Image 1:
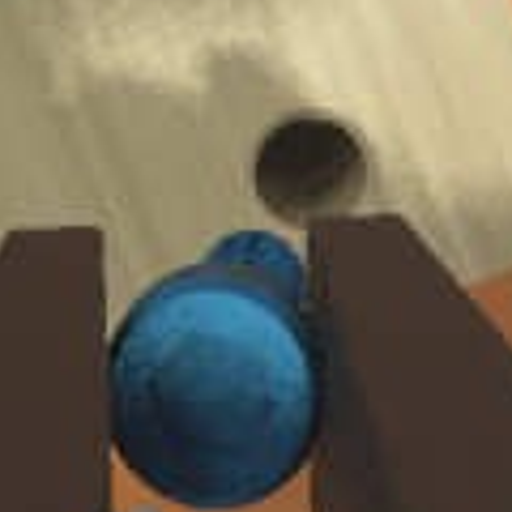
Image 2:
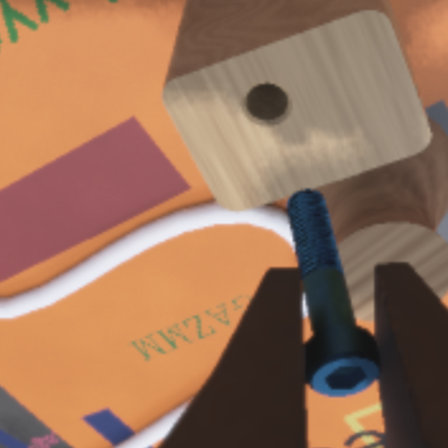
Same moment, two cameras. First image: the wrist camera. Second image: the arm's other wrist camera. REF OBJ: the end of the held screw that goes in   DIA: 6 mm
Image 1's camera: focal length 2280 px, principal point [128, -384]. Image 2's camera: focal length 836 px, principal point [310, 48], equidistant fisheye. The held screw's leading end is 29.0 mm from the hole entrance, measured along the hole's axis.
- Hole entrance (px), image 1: [311, 175]
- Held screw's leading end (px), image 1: [252, 284]
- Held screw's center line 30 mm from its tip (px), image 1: [214, 386]
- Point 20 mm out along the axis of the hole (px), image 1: [344, 243]
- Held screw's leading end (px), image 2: [305, 202]
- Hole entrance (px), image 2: [266, 104]
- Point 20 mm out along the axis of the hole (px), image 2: [265, 168]
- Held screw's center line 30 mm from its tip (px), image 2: [343, 367]
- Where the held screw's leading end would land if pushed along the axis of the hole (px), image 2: [301, 103]
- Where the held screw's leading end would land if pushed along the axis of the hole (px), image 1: [221, 178]
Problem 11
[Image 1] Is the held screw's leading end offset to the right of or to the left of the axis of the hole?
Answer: Left
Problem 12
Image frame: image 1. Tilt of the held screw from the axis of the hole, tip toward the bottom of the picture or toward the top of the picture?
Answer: Down
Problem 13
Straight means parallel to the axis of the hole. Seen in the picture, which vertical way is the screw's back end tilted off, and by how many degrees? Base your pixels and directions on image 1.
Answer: Up, 6°
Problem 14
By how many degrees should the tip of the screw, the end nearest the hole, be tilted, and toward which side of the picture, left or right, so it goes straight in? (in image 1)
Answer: 7° to the left
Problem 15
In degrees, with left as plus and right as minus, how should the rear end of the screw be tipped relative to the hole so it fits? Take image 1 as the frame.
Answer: -7°
